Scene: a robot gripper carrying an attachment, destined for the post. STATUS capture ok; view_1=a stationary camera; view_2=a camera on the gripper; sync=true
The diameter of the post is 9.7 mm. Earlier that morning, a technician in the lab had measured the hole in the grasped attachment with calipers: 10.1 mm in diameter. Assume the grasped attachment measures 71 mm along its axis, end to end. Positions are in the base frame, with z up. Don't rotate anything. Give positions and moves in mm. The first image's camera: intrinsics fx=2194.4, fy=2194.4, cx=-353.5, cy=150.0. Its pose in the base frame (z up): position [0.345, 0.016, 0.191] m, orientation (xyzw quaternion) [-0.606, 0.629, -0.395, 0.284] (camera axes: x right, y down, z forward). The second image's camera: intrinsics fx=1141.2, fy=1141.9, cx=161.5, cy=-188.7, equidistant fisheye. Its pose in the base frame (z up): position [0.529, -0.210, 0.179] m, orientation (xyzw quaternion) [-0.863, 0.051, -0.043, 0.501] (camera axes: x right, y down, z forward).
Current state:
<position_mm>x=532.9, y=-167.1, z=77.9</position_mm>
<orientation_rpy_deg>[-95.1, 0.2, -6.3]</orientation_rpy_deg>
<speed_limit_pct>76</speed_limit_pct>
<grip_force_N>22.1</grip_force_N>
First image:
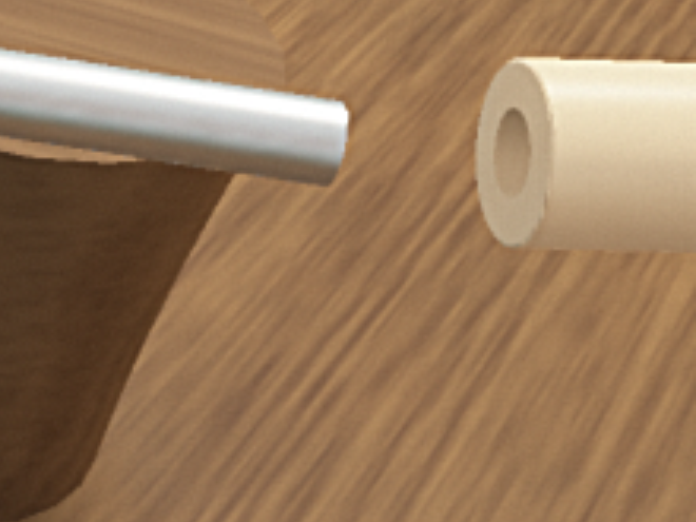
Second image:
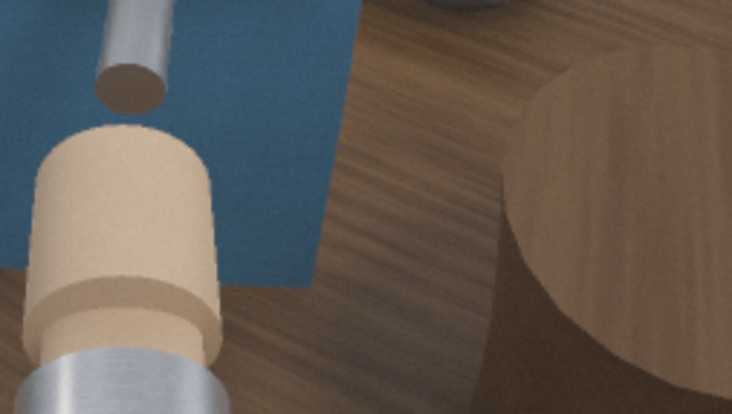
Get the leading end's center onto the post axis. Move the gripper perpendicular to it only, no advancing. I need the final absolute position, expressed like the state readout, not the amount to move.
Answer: x=532.1, y=-166.9, z=76.0
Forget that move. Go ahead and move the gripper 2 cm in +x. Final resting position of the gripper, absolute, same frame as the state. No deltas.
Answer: x=552.9, y=-167.1, z=77.9
